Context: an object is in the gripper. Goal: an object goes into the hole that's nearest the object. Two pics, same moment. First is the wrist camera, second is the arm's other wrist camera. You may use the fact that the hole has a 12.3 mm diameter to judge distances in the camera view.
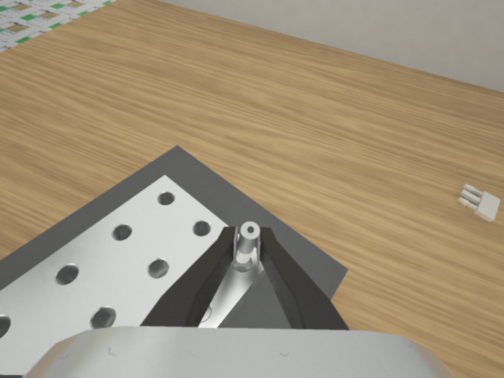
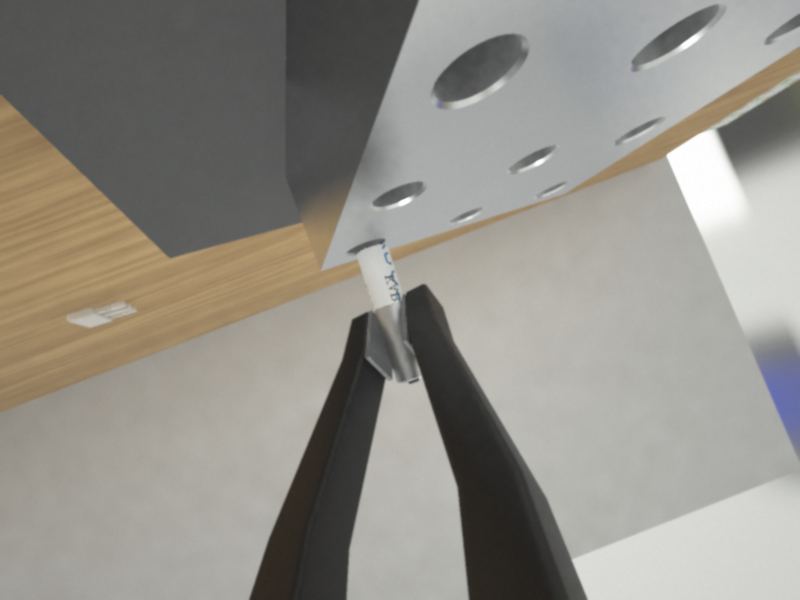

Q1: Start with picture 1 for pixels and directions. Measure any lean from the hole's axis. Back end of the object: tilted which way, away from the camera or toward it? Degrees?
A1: Toward the camera, 3.0°

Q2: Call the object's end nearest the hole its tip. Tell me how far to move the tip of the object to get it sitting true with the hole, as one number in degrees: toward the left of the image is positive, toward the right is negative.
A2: -2.6°

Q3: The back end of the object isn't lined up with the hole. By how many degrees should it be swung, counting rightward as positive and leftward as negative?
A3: -2.6°

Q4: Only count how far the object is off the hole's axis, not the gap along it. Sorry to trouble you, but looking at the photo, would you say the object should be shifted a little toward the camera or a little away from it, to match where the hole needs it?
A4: toward
